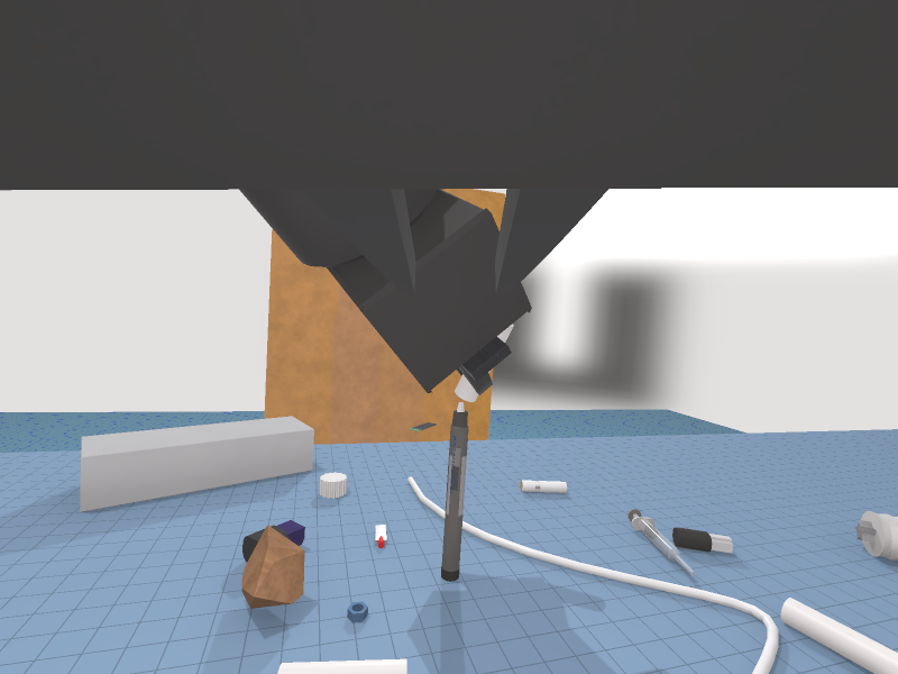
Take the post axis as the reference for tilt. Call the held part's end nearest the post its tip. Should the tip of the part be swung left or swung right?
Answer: It should be swung right.
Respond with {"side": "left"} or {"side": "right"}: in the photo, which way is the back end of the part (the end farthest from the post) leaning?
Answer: {"side": "right"}
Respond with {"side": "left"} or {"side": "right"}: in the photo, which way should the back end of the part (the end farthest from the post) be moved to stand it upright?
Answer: {"side": "left"}
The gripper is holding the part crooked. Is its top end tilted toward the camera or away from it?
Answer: toward
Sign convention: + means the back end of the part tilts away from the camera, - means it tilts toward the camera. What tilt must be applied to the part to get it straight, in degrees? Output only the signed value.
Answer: +14
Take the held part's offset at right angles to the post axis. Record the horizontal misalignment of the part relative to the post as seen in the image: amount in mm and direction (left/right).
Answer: 2.0 mm right
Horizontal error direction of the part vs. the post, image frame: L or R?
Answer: R
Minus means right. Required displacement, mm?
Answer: 2.0 mm
